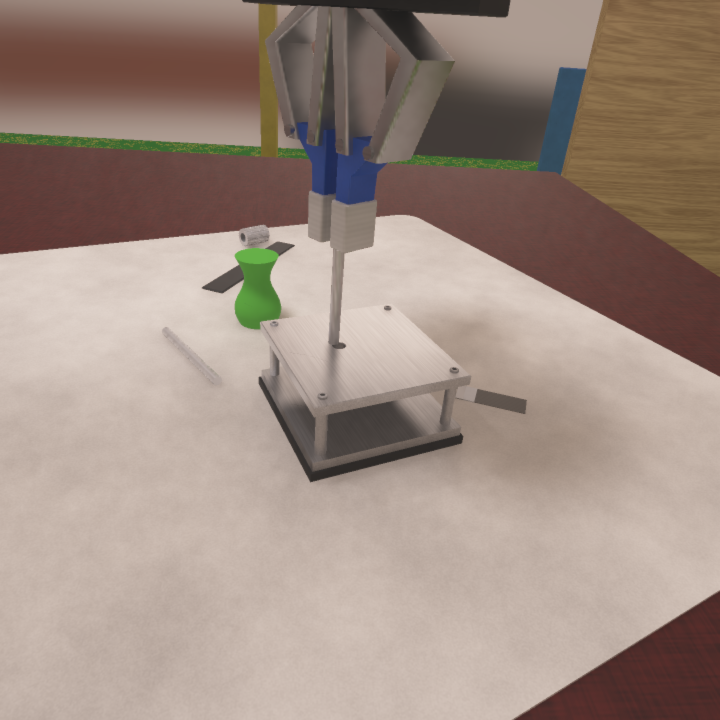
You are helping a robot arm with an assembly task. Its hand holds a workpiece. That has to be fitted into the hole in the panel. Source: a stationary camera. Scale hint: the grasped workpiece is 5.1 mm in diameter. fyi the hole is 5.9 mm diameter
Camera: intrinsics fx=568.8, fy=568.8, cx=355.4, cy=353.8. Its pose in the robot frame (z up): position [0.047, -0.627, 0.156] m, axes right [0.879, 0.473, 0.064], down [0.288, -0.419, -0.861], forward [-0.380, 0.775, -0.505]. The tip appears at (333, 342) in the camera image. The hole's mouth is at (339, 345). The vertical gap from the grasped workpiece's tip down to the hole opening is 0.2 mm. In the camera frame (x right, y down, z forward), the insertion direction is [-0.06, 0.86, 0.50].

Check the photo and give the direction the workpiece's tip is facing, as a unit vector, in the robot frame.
[-0.01, 0.00, -1.00]
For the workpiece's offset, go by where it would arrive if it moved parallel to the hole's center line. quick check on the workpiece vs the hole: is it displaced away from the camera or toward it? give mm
away from the camera, 2.4 mm
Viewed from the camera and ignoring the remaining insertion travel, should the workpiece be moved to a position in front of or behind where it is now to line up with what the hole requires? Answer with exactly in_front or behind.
in_front
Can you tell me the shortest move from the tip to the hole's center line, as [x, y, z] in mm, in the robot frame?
[3.5, -0.9, 0.0]
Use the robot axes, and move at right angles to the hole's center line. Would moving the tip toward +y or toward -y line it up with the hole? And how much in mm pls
-y, 0.9 mm
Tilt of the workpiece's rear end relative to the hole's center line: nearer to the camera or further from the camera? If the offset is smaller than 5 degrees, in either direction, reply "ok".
ok
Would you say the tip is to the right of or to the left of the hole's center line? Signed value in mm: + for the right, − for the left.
-2.7
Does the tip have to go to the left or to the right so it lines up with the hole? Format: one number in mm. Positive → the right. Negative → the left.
2.7
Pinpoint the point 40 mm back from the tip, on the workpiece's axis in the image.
(338, 261)
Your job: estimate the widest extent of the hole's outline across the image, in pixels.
13 px
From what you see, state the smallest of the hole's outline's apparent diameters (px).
6 px
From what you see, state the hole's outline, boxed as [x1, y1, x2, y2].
[332, 342, 345, 348]
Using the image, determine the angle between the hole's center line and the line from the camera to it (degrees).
60 degrees
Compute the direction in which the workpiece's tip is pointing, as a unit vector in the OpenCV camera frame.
[-0.07, 0.86, 0.51]
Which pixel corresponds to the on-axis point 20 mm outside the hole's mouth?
(341, 306)
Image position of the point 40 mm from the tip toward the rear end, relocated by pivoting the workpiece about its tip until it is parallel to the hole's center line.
(337, 261)
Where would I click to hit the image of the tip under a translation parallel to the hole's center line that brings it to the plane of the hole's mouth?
(333, 342)
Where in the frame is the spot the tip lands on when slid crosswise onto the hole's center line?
(339, 345)
